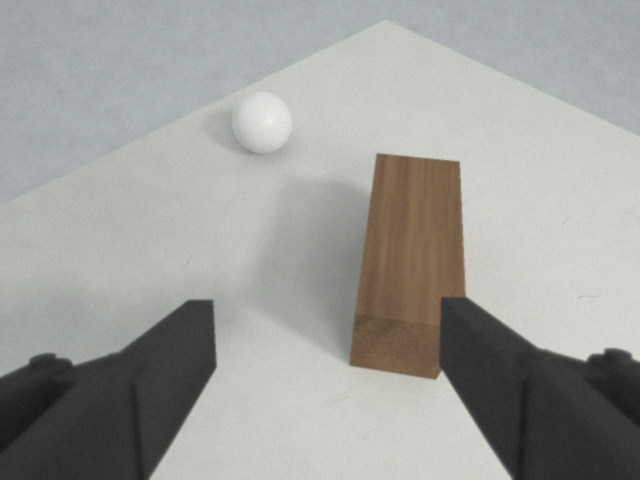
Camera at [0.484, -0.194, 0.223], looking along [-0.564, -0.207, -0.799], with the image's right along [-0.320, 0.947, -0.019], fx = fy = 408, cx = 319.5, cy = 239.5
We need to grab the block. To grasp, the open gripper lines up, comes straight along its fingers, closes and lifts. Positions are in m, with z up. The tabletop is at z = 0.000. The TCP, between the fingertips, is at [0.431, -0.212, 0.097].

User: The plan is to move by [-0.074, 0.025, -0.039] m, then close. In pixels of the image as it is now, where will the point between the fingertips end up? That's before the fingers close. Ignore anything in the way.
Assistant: [421, 247]

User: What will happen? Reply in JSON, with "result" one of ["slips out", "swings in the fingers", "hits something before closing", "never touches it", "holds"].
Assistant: {"result": "holds"}
